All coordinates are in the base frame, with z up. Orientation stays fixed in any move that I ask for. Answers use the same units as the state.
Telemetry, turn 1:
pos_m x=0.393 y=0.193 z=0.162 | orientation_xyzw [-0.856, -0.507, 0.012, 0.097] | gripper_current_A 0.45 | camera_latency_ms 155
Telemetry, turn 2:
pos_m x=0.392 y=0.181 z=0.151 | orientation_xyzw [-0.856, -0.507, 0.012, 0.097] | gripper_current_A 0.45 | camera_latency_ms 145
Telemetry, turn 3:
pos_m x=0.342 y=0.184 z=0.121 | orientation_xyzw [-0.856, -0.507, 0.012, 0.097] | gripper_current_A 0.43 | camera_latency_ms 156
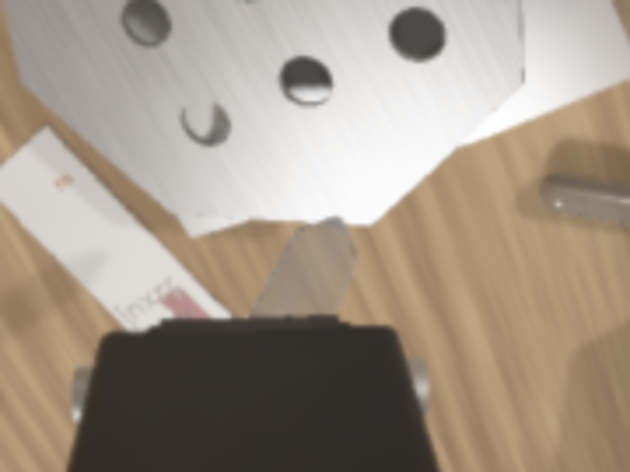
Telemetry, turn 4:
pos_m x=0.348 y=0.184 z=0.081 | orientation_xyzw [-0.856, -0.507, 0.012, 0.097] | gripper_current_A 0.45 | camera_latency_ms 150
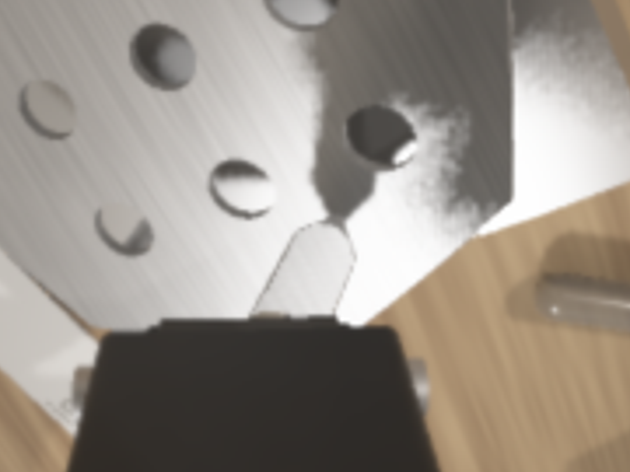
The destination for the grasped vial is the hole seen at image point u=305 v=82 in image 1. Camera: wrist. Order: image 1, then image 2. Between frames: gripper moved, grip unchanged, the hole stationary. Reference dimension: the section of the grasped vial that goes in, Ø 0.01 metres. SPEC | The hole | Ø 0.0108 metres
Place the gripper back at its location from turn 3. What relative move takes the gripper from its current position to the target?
x=-0.006 y=0.000 z=0.040
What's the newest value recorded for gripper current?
0.45 A
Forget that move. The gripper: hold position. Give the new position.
x=0.348 y=0.184 z=0.081
